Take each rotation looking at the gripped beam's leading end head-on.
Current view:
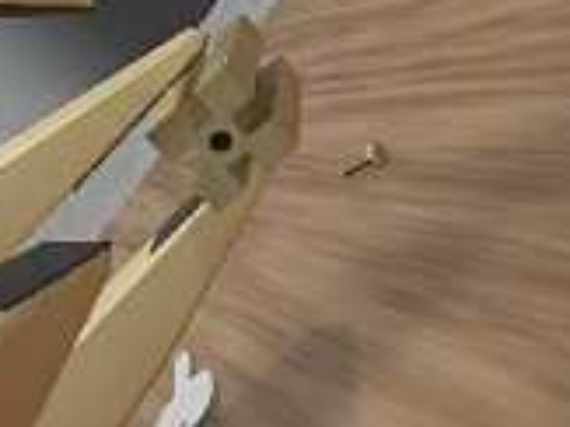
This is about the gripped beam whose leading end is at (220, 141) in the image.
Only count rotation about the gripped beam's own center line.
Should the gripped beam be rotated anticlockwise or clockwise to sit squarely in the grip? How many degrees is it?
anticlockwise, 7°
